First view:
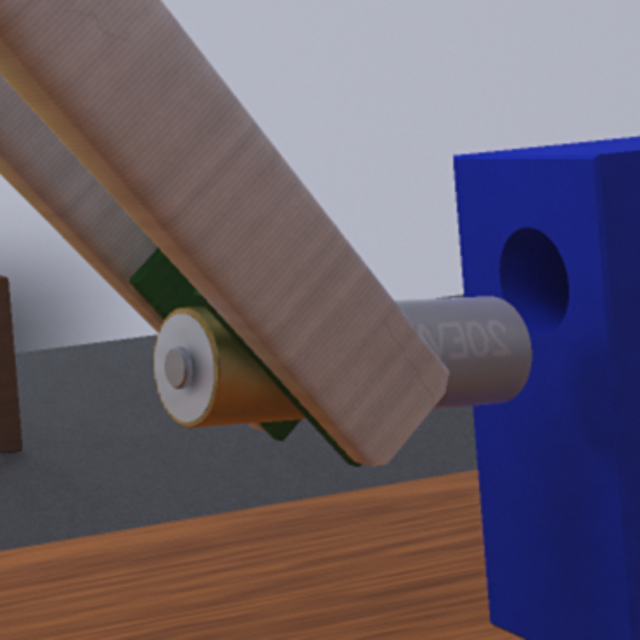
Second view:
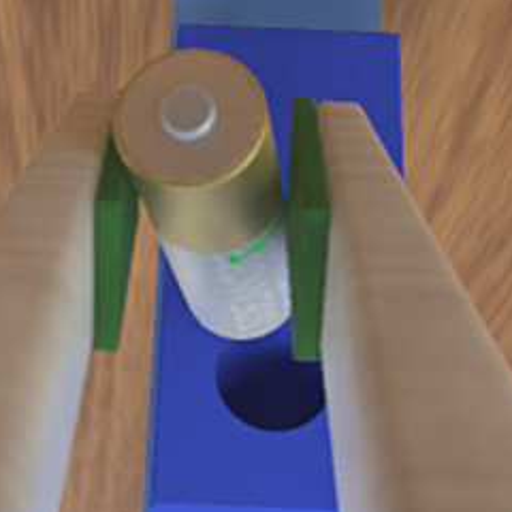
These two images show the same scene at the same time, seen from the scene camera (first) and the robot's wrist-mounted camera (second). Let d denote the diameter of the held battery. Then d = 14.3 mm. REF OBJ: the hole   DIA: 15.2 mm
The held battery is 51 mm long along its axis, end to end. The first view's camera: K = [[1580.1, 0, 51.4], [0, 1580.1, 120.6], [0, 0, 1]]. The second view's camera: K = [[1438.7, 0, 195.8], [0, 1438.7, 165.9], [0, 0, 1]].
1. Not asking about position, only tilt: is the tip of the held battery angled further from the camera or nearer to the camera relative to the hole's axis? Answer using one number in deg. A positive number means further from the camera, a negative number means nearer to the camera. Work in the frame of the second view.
6.6
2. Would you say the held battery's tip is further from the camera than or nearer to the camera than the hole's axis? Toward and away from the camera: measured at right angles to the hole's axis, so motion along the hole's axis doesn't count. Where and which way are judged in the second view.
Further
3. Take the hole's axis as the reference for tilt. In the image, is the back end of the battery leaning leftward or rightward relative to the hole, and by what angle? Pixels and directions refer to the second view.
Leftward, 7.1°
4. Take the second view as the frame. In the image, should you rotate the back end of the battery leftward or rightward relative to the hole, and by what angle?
Rightward, 7.1°
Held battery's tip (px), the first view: (494, 349)
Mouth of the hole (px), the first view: (533, 281)
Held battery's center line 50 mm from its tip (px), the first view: (183, 367)
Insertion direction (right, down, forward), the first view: [0.93, -0.08, 0.36]
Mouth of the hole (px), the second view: (274, 374)
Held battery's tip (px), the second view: (243, 283)
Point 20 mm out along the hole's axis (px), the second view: (284, 314)
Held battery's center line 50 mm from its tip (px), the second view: (189, 116)
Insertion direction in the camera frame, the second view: [-0.01, 0.47, 0.88]
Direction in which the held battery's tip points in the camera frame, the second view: [0.13, 0.38, 0.92]
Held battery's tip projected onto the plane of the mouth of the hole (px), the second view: (239, 316)
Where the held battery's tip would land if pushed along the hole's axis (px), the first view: (559, 339)
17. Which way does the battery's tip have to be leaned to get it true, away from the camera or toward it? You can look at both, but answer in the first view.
Toward
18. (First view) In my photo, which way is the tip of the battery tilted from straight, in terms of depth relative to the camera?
Away from the camera
